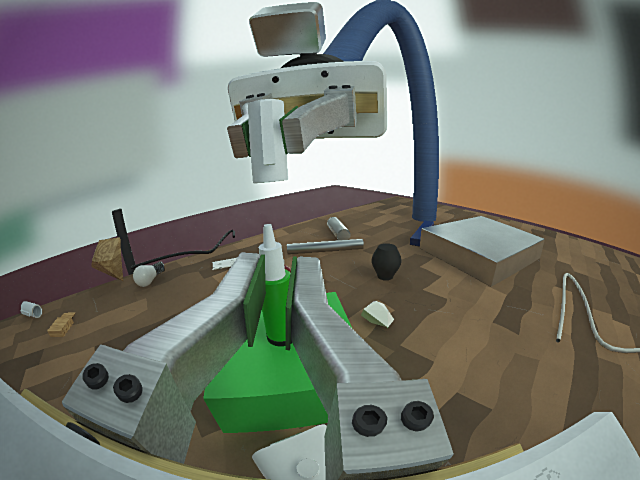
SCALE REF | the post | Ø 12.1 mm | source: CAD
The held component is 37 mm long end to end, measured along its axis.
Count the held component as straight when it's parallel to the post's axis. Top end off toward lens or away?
away
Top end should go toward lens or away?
toward
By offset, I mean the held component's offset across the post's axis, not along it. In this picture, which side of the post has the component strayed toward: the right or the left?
It has strayed toward the right.
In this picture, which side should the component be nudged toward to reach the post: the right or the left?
It should be nudged toward the left.
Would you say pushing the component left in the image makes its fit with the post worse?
No
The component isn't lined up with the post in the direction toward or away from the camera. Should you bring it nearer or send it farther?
Nearer
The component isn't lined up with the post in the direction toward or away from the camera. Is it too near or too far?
Too far
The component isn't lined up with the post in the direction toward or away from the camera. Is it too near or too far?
Too far
